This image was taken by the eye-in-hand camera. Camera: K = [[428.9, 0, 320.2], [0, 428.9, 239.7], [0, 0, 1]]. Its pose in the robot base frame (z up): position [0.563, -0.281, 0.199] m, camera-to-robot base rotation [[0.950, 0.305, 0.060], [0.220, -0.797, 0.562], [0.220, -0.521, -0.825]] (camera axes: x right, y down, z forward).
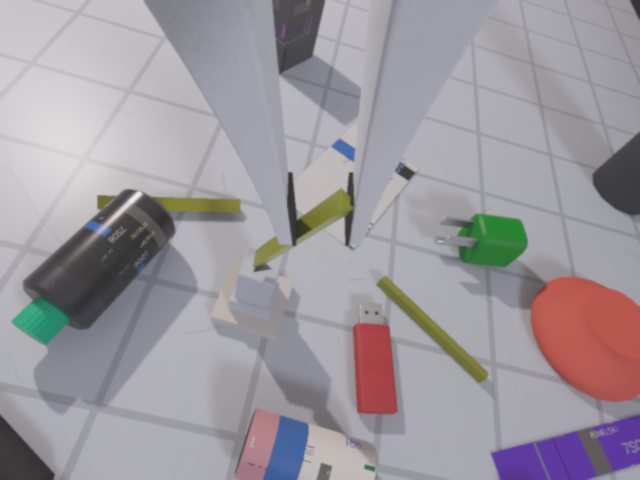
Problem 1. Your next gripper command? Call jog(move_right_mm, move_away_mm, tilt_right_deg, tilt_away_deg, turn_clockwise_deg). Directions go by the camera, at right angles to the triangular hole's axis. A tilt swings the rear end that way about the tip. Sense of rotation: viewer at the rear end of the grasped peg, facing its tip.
jog(1.5, 0.7, -16, 13, 12)

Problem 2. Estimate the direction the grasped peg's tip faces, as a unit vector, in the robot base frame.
[-0.30, 0.18, -0.94]

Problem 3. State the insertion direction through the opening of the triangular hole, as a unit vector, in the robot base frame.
[0.00, 0.00, -1.00]

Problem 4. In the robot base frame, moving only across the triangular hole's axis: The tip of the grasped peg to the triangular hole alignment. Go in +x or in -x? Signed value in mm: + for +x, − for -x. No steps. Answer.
1.4

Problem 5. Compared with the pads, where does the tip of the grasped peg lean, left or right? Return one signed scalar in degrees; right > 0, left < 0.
-27.0

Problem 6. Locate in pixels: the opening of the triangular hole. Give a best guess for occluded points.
(261, 265)

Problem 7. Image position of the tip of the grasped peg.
(258, 260)

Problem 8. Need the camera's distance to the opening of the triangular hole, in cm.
18.3 cm

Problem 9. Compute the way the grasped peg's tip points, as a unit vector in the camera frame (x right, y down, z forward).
[-0.45, 0.26, 0.85]

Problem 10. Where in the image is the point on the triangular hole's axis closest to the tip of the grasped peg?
(262, 259)

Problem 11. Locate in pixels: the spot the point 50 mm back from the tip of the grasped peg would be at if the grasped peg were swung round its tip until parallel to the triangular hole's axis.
(275, 182)

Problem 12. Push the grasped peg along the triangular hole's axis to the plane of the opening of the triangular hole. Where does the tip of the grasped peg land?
(257, 266)
